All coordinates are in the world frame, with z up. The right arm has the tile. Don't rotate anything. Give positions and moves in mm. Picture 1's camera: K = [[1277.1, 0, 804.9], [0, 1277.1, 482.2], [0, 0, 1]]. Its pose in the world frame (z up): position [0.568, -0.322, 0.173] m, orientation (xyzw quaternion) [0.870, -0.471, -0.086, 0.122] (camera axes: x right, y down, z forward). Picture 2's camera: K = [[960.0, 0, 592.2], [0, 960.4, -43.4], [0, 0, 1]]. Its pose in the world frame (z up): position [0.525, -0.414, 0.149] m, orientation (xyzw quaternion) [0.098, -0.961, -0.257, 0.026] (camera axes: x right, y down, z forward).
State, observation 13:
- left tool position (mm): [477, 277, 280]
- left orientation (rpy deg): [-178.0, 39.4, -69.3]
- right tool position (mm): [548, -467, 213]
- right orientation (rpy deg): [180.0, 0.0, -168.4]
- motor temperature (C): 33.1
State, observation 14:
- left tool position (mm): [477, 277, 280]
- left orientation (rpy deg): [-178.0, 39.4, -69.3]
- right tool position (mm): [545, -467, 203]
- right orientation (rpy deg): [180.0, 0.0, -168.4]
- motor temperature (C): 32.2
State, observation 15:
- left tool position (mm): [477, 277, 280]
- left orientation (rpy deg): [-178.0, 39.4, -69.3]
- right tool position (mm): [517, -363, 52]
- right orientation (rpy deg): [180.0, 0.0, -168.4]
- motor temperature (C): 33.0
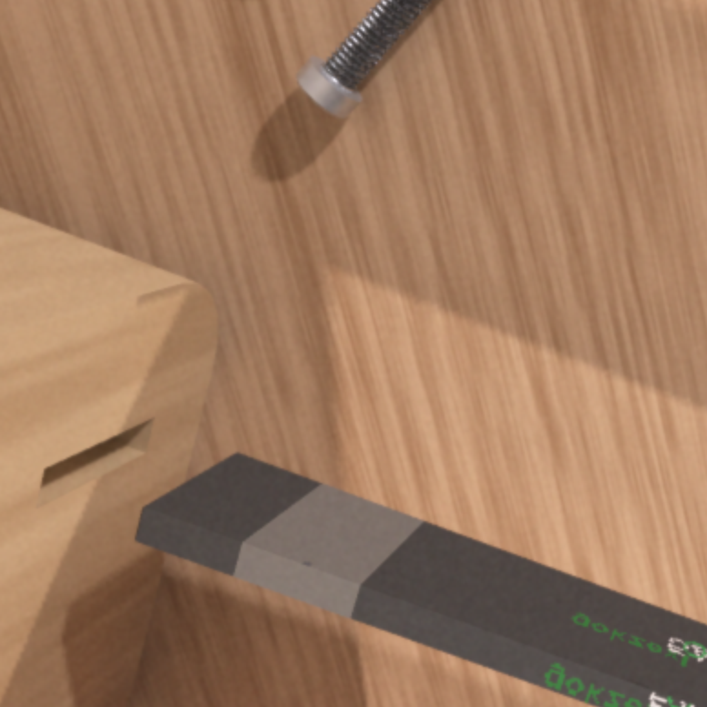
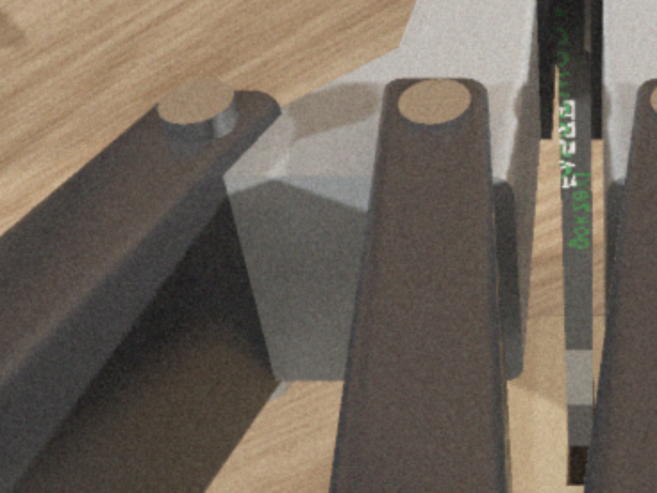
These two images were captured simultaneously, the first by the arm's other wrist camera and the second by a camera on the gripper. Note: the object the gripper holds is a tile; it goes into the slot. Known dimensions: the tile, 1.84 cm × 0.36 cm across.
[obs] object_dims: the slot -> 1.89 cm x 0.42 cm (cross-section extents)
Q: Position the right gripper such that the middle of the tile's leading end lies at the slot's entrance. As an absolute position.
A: [515, -354, 52]
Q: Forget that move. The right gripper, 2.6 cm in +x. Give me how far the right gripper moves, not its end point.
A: [26, 0, 0]
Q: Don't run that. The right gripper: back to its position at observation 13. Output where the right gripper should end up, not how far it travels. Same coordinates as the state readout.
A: [548, -467, 213]
